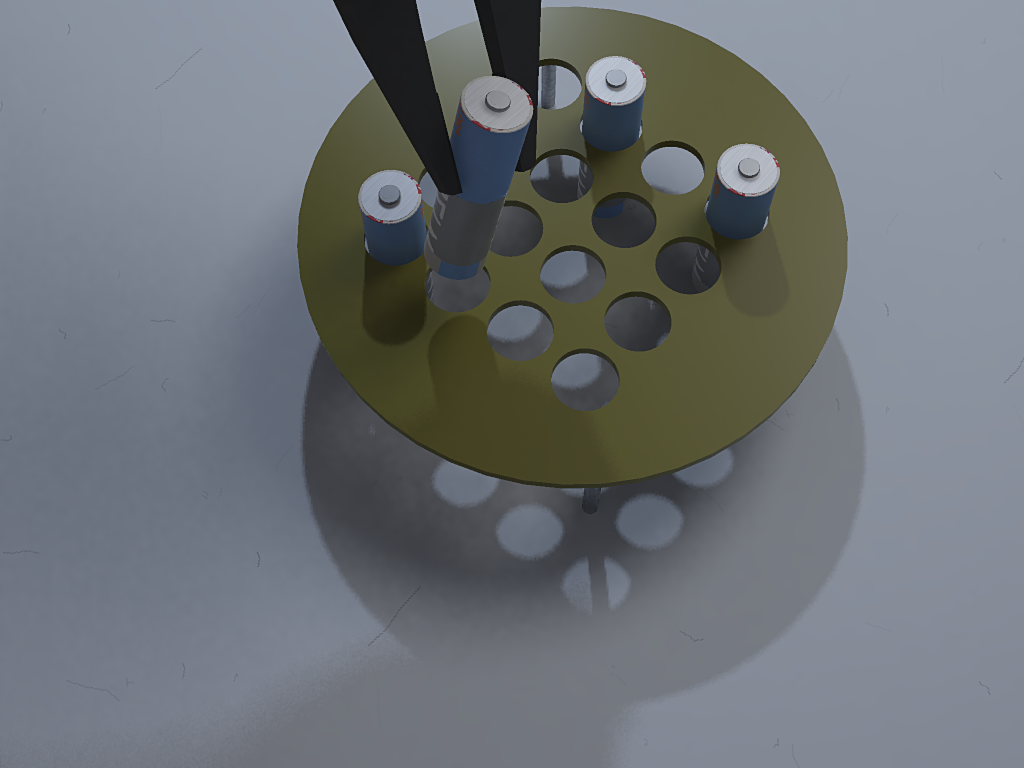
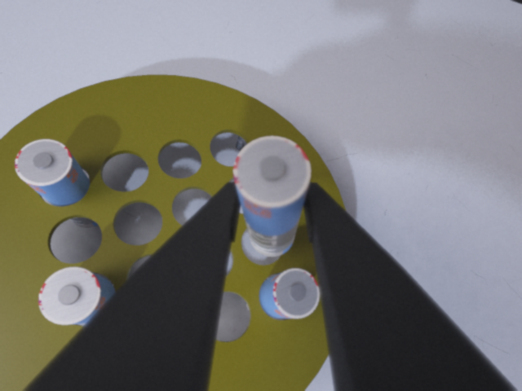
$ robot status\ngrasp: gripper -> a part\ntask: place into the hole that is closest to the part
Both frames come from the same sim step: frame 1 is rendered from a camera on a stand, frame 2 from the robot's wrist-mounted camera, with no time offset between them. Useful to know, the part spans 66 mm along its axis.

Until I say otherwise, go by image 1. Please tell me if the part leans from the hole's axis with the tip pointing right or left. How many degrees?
12° left
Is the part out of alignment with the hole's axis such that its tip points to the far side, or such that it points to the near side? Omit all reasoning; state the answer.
Near side
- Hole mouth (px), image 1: [457, 282]
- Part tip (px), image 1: [454, 254]
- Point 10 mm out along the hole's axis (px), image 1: [455, 266]
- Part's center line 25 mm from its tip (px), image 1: [469, 201]
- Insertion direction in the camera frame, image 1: [0.01, 0.41, 0.91]
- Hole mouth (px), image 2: [263, 242]
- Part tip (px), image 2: [271, 234]
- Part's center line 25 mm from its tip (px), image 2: [272, 217]
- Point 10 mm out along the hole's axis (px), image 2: [268, 238]
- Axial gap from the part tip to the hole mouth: 17 mm
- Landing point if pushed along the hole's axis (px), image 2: [263, 242]
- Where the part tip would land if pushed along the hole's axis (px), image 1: [457, 282]
